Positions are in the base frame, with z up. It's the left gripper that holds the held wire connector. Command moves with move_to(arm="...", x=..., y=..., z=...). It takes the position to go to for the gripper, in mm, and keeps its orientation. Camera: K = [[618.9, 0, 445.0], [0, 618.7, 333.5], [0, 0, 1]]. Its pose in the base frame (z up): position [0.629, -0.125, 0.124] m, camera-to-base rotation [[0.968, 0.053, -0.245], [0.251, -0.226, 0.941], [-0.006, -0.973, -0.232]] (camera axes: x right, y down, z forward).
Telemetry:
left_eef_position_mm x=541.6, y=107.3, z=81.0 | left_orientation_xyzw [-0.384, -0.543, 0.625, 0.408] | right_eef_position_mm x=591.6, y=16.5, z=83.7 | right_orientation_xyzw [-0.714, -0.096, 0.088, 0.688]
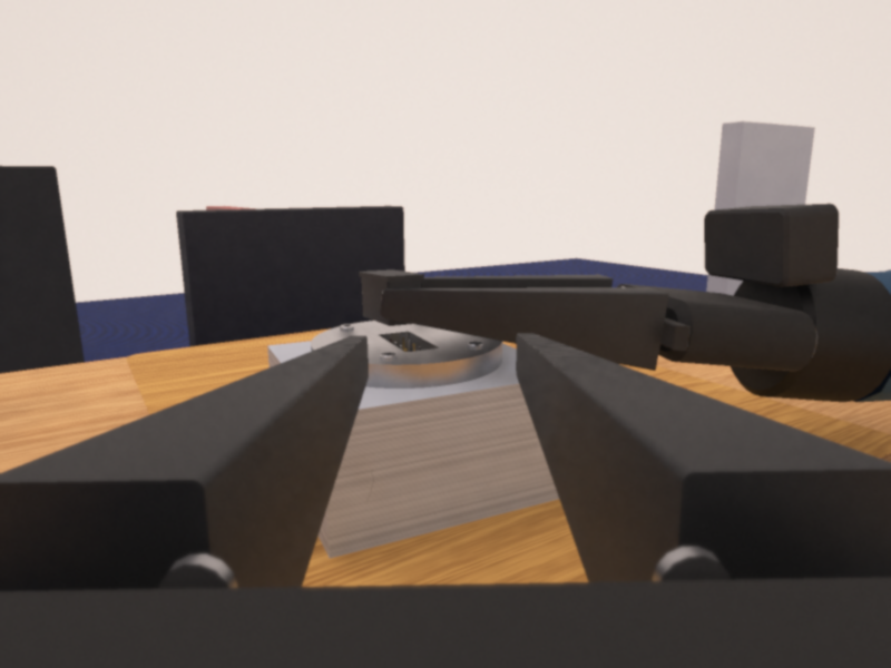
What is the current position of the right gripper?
x=591.6, y=16.5, z=83.7
